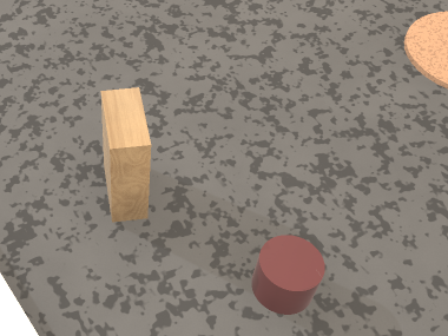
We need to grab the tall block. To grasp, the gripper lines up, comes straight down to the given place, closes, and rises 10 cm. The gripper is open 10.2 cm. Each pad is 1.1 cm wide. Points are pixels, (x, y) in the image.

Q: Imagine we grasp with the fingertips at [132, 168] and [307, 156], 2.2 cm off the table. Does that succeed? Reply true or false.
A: false
